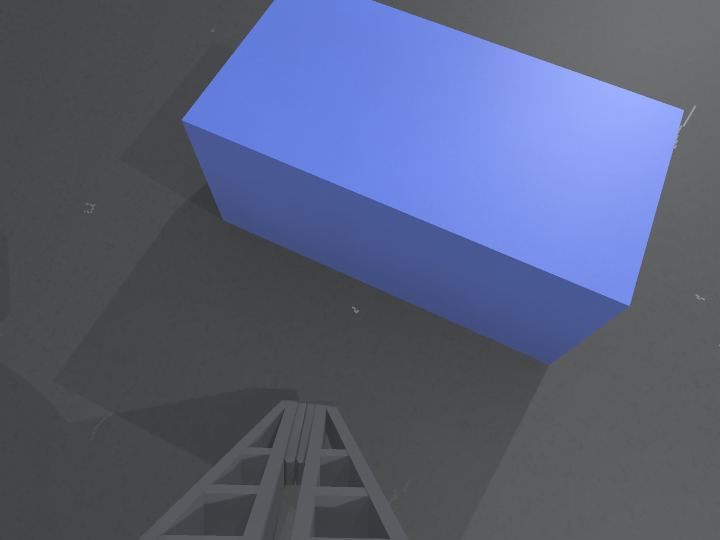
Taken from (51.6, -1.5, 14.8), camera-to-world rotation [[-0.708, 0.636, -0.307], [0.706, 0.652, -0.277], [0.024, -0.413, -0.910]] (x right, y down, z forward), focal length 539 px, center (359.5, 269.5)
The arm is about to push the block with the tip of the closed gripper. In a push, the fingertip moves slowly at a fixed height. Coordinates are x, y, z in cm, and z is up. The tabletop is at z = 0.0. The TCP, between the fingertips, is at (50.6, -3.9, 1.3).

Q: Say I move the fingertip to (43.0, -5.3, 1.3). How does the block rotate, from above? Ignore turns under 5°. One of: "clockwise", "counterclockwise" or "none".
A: counterclockwise

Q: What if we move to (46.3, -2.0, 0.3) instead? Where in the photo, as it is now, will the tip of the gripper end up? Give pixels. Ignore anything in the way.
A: (469, 355)

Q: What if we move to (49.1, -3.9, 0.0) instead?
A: (351, 379)
